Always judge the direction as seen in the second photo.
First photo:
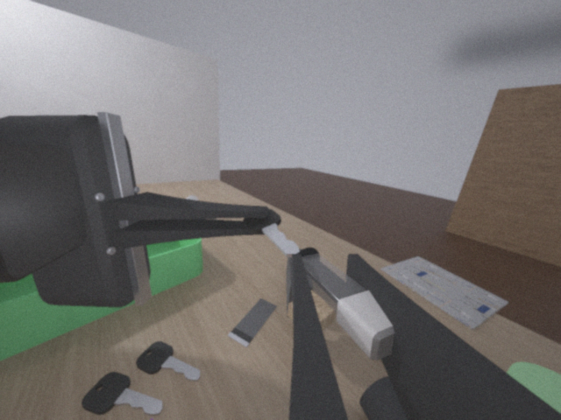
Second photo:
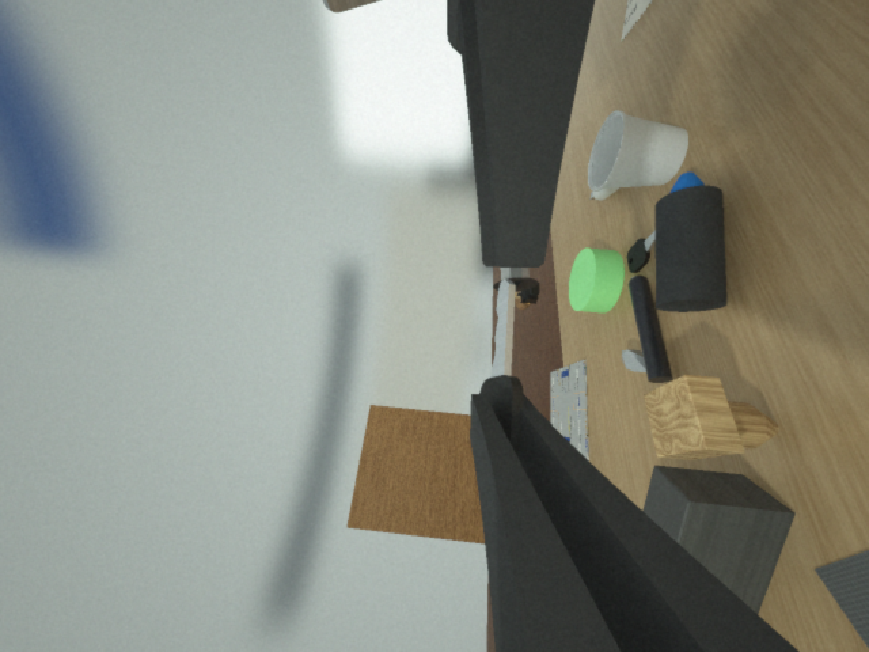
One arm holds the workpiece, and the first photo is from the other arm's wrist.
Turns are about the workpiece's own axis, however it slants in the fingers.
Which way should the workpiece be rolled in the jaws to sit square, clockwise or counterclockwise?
counterclockwise
